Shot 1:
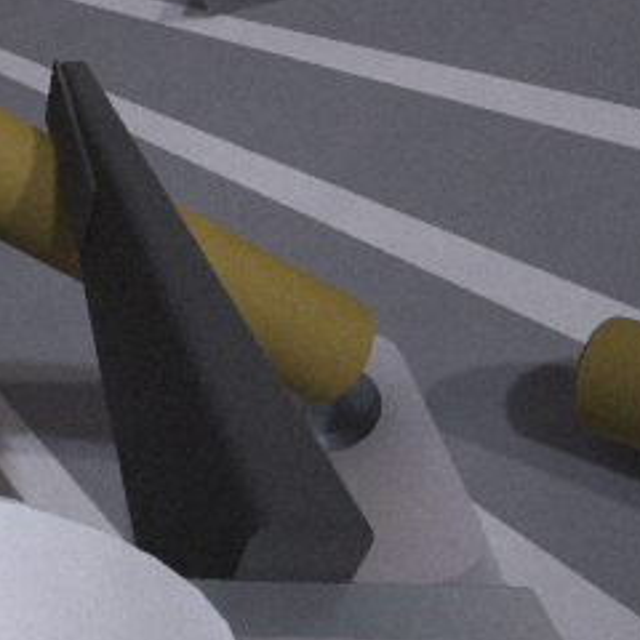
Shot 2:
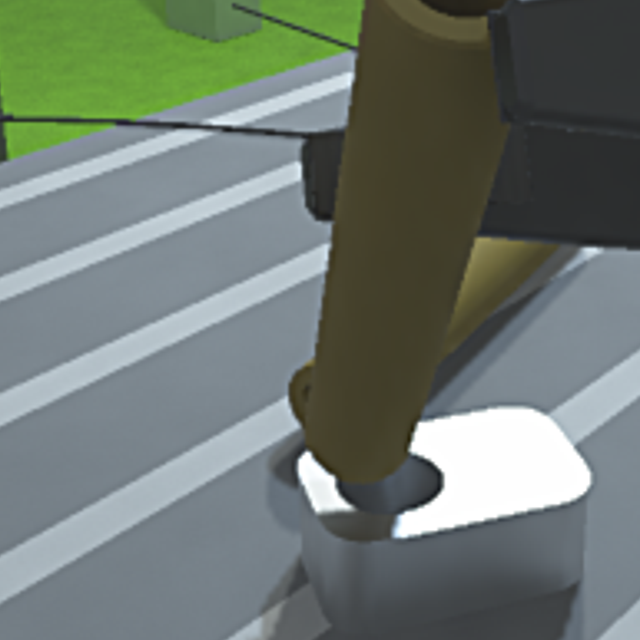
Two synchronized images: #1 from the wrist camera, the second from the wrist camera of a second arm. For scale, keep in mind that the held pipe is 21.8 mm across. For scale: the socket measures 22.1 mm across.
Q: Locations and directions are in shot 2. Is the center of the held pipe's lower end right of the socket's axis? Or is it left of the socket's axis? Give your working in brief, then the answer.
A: Leading end at (359, 432), socket at (390, 481)
Gap along the axis ≈ 8.7 mm
Pushed straight in, it lands at (360, 468)
Its miss has a component of 30.6 px left
Scale that way ≈ 5.04 px/mm
Offset = 30.6 / 5.04 = 6.1 mm
Answer: left
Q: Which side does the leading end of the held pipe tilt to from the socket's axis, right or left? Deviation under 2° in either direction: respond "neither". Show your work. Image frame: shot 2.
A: Leading end at (359, 432)
50 mm back along its center line: (386, 311)
If it were straight, that would be at (355, 202)
The difference has a component of 29.3 px right
At about 5.71 px/mm, that's 29.3 / 5.71 = 5.1 mm
Its back end leans asin(5.1 / 50) = 6° that way, so its leading end points left
Answer: left
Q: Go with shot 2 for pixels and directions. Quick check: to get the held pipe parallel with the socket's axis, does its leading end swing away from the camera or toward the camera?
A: toward
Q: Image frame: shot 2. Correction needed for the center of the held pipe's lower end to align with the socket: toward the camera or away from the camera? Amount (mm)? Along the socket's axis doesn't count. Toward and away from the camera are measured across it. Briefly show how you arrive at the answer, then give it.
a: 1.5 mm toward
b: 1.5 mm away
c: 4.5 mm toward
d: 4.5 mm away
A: Shot 2: leading end at (359, 432), socket at (390, 481)
Shot 1: leading end at (330, 350), socket at (319, 406)
Let g be the gap along the axis, d the offset away from shot 2's camera, and s the offset to the right in shot 2
s ≈ -6.1 mm
In shot 2 it looks 9.6 mm out along the axis: 0.81 g + 0.58 d + 0.01 s = 9.6
In shot 1 it looks 6.4 mm across the axis (right is positive): 0.93 d - 0.37 s = 6.4
Solving: g = 8.7 mm, d = 4.5 mm
Answer: c
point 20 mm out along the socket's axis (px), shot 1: (285, 336)
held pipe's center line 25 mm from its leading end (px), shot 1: (220, 291)
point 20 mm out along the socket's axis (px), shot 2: (390, 394)
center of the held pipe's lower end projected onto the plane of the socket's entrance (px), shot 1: (345, 380)
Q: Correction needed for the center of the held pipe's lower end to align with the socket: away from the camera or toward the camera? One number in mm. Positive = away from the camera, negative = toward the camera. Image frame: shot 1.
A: -4.1
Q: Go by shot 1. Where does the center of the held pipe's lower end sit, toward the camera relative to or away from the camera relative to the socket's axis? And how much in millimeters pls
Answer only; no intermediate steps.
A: 4.1 mm away
